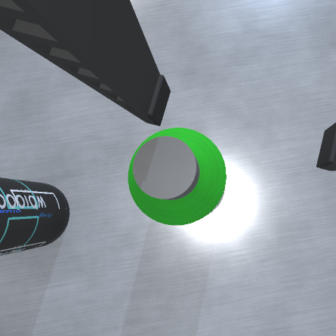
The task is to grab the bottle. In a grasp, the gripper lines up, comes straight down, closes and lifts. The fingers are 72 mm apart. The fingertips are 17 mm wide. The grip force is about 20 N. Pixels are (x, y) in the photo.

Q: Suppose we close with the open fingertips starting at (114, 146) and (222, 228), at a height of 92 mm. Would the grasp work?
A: Yes.
